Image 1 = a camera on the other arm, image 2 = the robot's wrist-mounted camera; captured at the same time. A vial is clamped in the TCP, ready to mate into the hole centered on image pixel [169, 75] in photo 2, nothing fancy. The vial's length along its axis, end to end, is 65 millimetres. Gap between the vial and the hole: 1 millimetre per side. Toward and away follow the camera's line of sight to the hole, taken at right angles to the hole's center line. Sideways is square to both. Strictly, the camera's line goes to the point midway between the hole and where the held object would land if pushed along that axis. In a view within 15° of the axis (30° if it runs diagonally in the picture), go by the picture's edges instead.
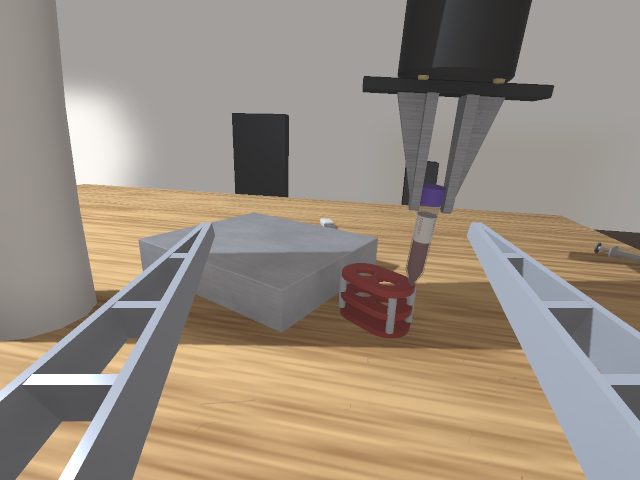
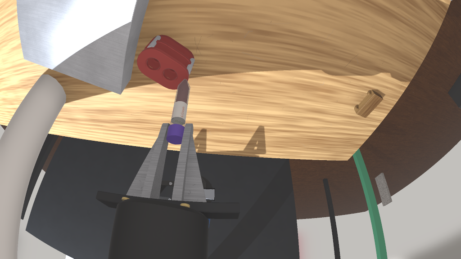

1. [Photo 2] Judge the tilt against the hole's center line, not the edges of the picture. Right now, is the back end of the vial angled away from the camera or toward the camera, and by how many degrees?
Away from the camera, 4 degrees
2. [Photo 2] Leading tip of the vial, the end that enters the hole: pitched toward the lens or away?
Toward the lens
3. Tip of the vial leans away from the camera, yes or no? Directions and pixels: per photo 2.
No
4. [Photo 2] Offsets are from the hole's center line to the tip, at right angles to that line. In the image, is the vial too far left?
No
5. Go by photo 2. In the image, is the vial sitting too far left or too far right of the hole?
Right
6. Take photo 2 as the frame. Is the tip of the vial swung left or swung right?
It's swung left.
